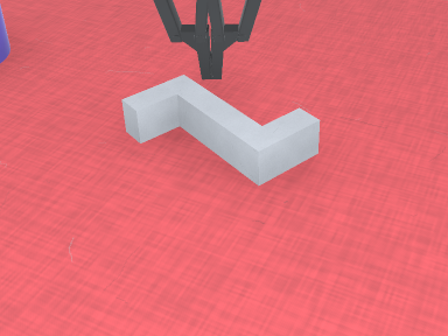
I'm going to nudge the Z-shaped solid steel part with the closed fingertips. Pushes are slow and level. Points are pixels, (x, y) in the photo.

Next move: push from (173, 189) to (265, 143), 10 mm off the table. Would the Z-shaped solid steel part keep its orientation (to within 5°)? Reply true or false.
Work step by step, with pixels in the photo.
In the photo, it goes mostly right.
The center of mass is at (218, 126).
The push's line passes below the center of mass.
Pushing right, below the center of mass, turns it counterclockwise.
Answer: false
